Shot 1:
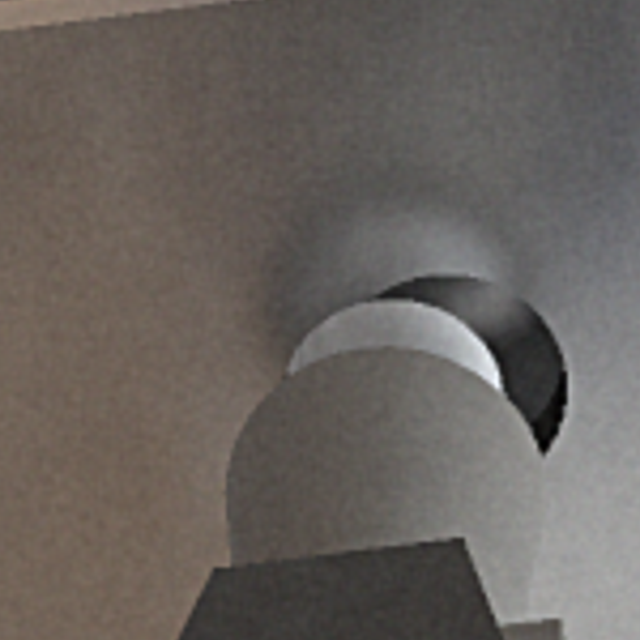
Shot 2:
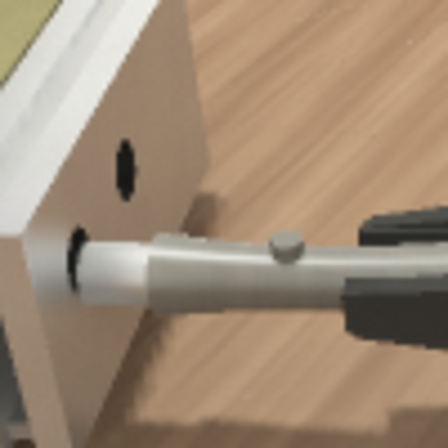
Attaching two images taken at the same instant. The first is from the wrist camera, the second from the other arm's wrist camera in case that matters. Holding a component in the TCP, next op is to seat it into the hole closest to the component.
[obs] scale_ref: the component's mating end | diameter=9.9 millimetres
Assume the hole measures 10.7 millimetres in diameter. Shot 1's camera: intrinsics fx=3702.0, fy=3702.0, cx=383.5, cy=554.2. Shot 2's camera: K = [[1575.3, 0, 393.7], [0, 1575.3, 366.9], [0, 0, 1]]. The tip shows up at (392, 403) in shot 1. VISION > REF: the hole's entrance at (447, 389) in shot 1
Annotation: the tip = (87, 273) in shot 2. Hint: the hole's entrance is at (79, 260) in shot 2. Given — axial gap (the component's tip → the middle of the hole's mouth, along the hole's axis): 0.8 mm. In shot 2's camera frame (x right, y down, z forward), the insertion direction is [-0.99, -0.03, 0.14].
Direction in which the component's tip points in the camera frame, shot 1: [0.03, -0.37, 0.93]
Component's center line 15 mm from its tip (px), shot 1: (384, 528)
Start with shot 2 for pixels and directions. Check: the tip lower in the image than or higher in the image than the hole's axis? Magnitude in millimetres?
Lower, 2.0 mm
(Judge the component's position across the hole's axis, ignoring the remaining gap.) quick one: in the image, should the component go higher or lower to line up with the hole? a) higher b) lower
a
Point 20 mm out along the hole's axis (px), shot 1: (441, 559)
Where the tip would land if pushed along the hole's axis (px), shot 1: (393, 397)
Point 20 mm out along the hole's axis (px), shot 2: (202, 263)
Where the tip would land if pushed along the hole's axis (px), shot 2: (82, 273)
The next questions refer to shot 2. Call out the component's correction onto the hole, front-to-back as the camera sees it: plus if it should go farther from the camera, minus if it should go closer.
-1.4 mm
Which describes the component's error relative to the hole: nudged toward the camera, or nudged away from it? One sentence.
It's nudged away from the camera.
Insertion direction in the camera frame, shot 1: [0.03, -0.37, 0.93]
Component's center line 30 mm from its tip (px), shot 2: (272, 277)
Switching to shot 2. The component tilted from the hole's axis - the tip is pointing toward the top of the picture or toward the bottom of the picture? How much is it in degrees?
0°
